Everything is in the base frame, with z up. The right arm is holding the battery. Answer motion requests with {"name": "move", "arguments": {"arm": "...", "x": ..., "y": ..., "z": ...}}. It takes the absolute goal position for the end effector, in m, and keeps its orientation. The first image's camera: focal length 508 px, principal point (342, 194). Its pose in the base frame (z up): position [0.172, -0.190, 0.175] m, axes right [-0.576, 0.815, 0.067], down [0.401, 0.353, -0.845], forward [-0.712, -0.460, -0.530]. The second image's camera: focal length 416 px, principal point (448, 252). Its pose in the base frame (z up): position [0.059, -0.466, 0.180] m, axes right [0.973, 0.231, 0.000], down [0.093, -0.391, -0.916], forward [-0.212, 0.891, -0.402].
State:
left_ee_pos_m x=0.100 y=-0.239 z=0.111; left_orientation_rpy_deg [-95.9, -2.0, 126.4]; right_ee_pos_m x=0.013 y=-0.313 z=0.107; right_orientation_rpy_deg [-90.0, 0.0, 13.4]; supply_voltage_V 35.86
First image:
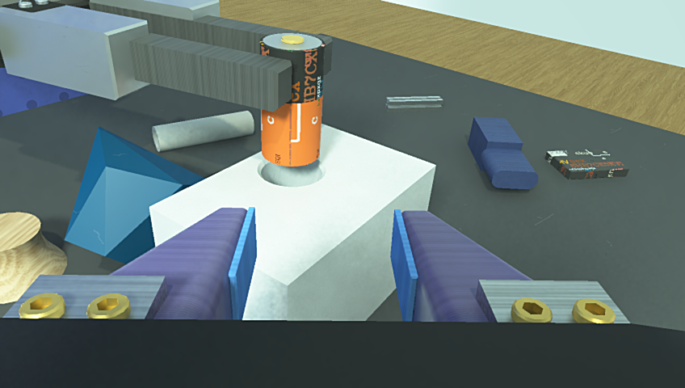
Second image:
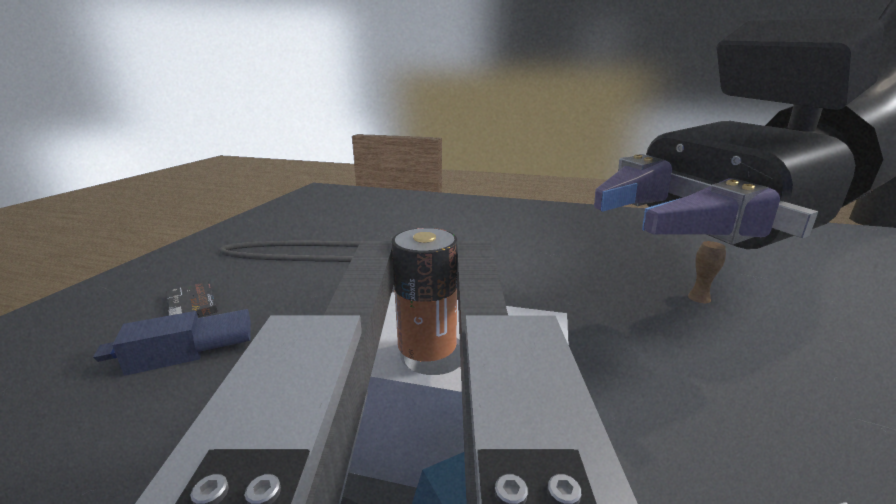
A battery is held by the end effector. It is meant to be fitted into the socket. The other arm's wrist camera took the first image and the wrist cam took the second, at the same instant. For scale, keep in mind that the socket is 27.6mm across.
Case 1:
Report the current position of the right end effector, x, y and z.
x=0.013 y=-0.313 z=0.107
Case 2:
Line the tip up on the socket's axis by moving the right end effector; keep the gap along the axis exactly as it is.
{"name": "move", "arguments": {"arm": "right", "x": 0.015, "y": -0.310, "z": 0.107}}
